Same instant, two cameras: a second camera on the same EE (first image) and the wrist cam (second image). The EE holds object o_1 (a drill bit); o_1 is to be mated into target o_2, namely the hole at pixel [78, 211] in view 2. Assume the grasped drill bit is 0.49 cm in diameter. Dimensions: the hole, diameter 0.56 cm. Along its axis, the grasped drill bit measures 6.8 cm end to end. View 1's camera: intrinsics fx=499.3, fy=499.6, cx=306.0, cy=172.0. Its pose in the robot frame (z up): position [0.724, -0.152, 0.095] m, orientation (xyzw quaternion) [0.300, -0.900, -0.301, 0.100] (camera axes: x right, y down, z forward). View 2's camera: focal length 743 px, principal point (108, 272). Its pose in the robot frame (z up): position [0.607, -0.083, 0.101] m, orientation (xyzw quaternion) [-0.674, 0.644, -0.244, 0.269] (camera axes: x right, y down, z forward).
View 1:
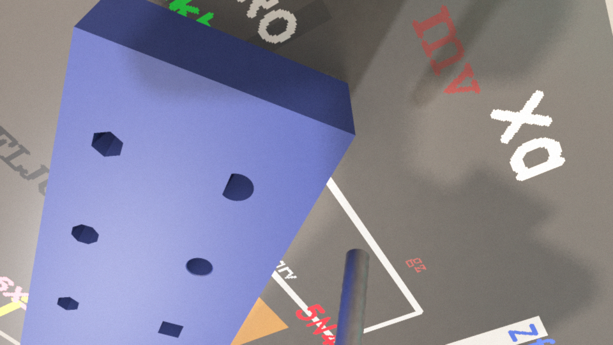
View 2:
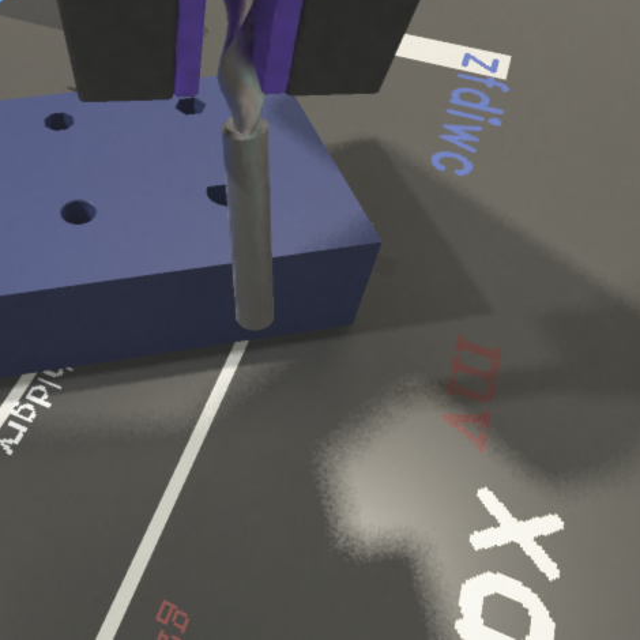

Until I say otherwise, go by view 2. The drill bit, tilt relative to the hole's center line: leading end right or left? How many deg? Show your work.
Leading end at (255, 319)
30 mm back along its center line: (244, 126)
If it were straight, that would be at (291, 137)
The difference has a component of 45.0 px left
At about 9.58 px/mm, that's 45.0 / 9.58 = 4.7 mm
Its back end leans asin(4.7 / 30) = 9° that way, so its leading end points right
Answer: 9 degrees right
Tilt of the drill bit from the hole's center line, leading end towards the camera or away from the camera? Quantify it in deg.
4 degrees towards
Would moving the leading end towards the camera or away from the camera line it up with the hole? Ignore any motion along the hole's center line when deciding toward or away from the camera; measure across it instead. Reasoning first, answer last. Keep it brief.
View 2: leading end at (255, 319), hole at (78, 211)
View 1: leading end at (357, 254), hole at (199, 267)
Let g be the gap along the axis, d the offset away from view 2's camera, and s the offset to the right in view 2
s ≈ 26.3 mm
In view 2 it looks -15.8 mm out along the axis: 0.74 g + 0.67 d - 0.1 s = -15.8
In view 1 it looks -8.4 mm out along the axis: 0.75 g - 0.25 d - 0.61 s = -8.4
Solving: g = 2.7 mm, d = -22.6 mm
Answer: away
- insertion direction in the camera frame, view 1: [0.00, -0.60, 0.80]
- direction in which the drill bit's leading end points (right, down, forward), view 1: [0.16, -0.65, 0.74]
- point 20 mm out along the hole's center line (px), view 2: (71, 105)
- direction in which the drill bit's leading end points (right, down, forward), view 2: [0.17, 0.73, 0.66]
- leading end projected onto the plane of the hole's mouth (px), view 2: (252, 331)
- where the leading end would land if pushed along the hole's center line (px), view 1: (356, 245)
